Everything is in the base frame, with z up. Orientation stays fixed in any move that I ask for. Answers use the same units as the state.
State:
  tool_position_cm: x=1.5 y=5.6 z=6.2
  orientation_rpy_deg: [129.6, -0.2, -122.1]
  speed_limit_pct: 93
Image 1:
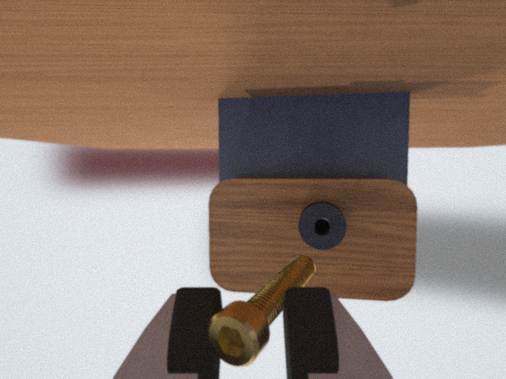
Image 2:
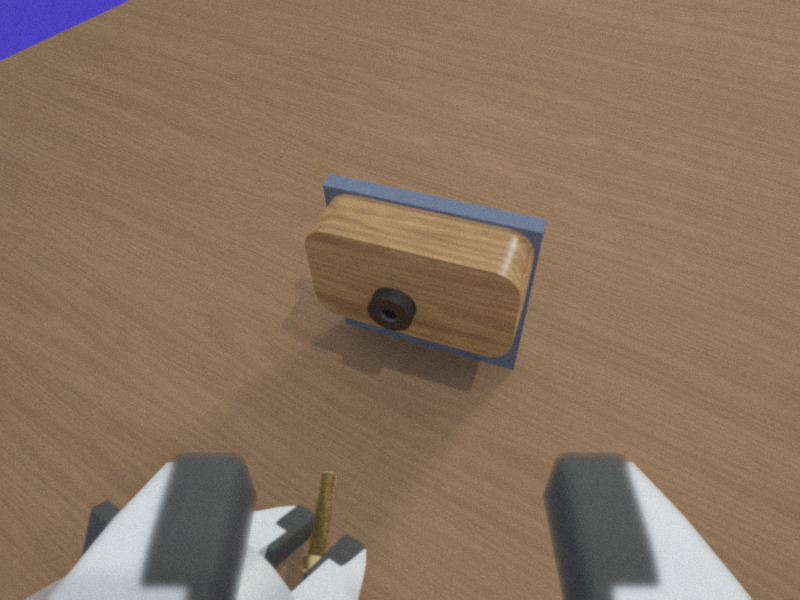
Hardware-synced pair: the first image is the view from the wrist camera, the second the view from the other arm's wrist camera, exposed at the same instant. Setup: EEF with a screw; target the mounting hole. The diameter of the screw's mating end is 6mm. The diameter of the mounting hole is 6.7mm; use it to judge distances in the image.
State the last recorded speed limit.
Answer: 93%
